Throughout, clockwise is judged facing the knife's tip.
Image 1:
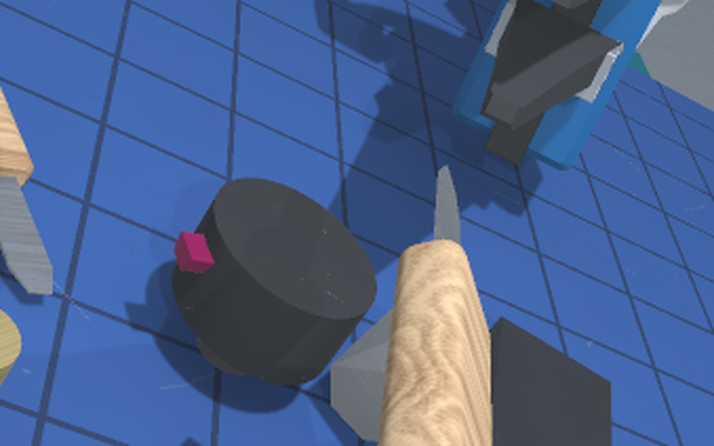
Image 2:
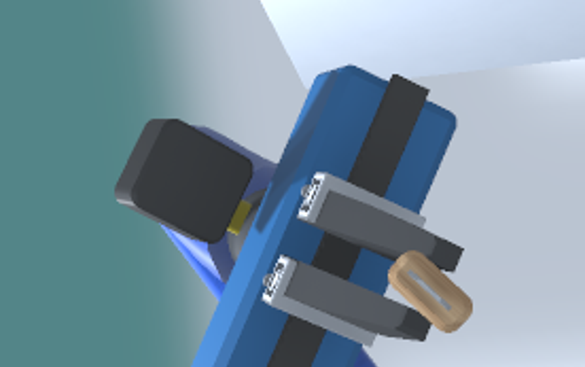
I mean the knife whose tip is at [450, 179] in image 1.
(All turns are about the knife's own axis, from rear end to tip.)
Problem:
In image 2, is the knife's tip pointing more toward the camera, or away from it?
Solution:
toward
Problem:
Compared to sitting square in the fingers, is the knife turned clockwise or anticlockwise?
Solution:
clockwise
